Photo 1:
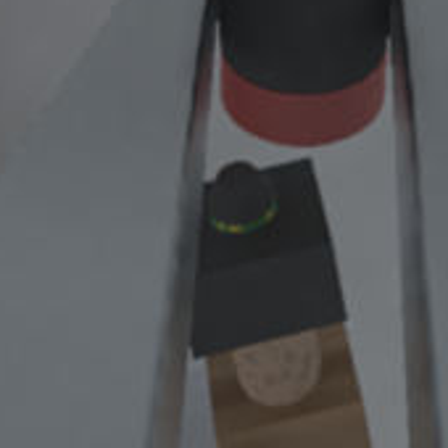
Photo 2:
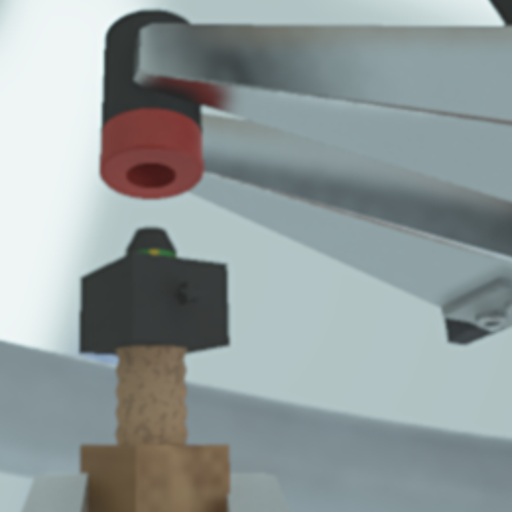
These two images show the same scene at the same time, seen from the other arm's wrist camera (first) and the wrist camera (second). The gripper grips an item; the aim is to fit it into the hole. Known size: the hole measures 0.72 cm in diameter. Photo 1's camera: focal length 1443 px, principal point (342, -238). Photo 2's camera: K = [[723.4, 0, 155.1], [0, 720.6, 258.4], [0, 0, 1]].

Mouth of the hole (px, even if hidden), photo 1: (303, 92)
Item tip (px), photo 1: (236, 174)
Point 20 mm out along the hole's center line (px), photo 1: (300, 252)
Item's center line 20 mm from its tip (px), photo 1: (271, 329)
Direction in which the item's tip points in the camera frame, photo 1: [-0.15, -0.90, -0.41]
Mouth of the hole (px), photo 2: (151, 176)
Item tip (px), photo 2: (150, 230)
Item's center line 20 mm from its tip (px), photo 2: (151, 391)
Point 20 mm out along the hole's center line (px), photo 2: (150, 308)
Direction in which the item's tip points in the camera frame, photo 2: [-0.01, -0.97, 0.24]
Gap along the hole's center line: 11.9 mm
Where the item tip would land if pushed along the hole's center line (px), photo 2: (151, 150)
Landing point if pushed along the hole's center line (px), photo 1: (234, 76)
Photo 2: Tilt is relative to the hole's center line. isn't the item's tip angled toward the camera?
yes
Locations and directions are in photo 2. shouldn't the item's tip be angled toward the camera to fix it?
no
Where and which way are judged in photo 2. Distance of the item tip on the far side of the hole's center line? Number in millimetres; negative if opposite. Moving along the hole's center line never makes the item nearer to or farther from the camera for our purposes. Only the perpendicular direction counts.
-6.6
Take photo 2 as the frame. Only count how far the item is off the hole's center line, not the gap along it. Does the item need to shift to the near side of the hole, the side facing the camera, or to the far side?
far
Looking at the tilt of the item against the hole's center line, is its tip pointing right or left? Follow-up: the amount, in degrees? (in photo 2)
0°
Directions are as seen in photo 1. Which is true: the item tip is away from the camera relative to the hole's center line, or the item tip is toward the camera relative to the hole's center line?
Away
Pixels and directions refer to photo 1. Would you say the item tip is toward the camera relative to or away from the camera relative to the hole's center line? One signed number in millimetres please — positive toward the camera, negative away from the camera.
-2.3
